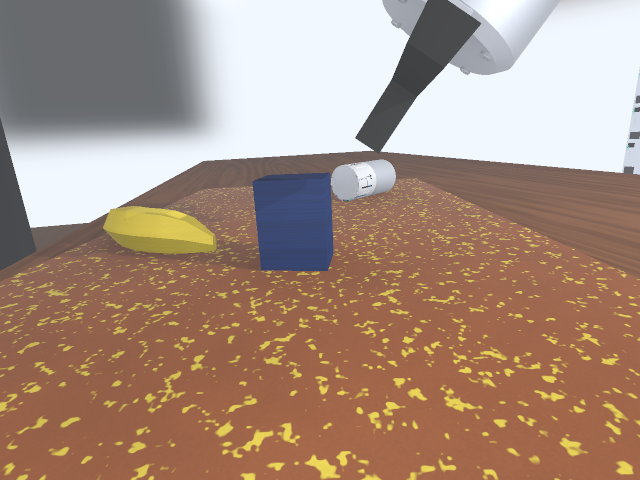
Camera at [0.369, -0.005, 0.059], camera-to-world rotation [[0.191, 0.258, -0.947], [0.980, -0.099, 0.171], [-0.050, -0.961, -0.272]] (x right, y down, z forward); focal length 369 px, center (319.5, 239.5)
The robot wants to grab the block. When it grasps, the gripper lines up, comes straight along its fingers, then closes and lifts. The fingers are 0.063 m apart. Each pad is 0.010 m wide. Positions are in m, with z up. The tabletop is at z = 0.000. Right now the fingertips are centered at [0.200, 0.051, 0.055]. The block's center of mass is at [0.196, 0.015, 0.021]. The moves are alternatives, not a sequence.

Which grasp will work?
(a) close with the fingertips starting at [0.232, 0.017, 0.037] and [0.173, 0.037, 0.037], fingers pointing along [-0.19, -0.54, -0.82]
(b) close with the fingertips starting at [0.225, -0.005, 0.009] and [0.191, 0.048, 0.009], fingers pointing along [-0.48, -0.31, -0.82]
(a)

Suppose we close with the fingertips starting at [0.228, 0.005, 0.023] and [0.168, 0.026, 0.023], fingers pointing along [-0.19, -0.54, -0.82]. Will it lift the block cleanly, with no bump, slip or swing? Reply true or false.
true
